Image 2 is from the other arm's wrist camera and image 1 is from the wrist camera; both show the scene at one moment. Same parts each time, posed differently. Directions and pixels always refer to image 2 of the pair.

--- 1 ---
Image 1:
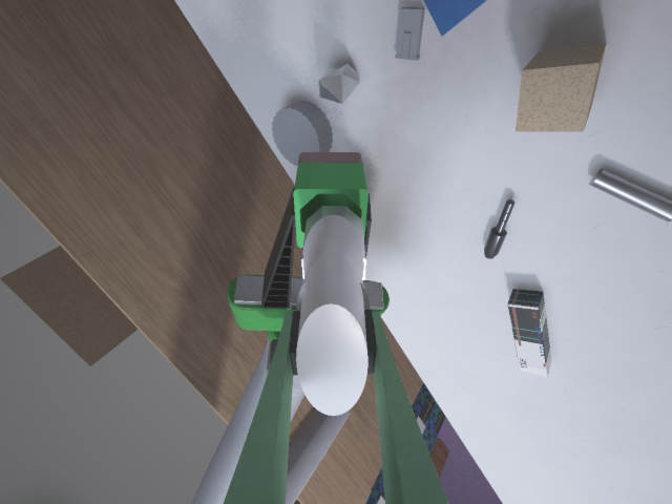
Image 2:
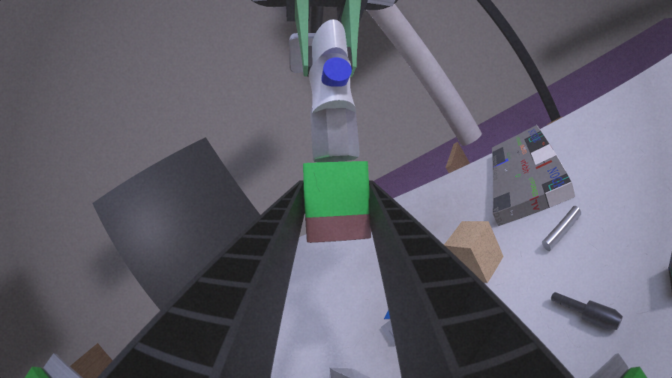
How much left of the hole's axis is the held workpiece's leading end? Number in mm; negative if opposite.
-2
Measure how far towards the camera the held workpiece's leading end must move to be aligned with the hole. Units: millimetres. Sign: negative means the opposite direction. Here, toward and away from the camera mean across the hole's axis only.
-2
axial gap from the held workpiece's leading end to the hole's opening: 3 mm

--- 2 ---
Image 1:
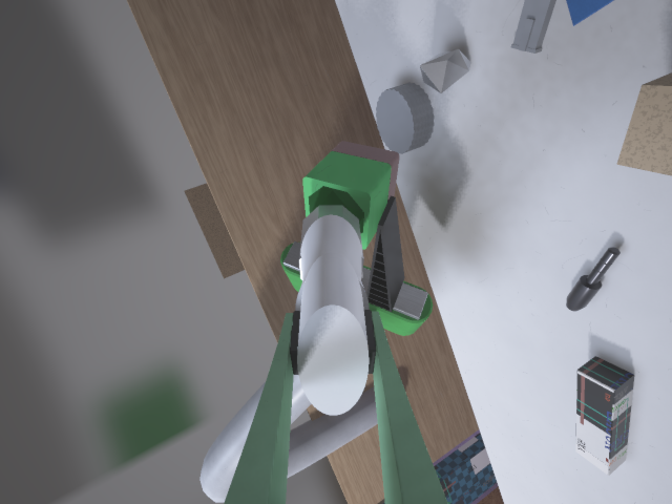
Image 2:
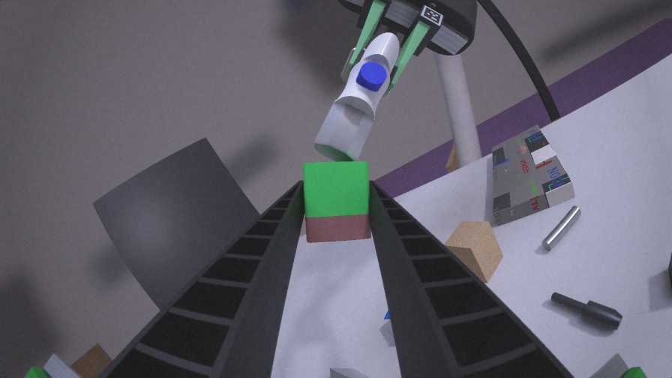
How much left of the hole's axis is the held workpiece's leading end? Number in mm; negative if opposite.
-1
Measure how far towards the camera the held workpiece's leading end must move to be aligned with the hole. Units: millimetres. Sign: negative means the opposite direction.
-3
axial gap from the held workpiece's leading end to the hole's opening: 6 mm

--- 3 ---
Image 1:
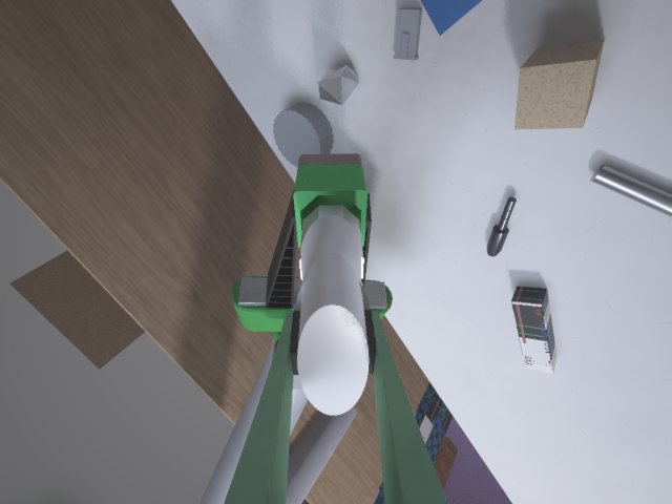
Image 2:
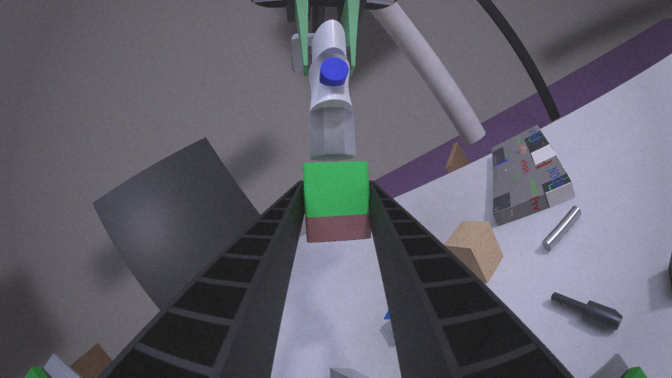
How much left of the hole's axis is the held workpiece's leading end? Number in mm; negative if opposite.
0
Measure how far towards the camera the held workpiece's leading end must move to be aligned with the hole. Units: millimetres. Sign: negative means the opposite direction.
0
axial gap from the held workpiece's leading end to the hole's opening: 5 mm
